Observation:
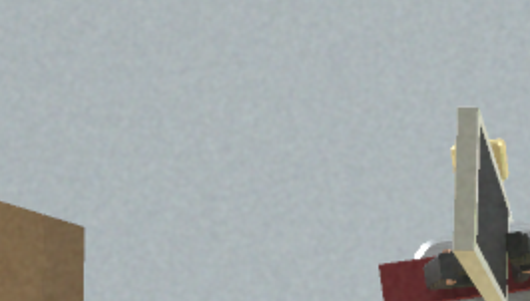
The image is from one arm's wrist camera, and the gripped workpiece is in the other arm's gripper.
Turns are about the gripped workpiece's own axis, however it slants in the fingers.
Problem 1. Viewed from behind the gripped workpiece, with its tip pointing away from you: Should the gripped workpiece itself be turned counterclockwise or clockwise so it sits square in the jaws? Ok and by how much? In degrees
Clockwise, 10°
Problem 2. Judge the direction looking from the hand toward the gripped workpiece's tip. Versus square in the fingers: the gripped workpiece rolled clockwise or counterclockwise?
Counterclockwise
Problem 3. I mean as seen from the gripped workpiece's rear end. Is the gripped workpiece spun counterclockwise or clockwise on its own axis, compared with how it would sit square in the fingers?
Counterclockwise
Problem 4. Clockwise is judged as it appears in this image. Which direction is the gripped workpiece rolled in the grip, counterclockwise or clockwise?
Clockwise
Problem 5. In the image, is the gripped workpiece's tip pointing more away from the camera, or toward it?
Toward
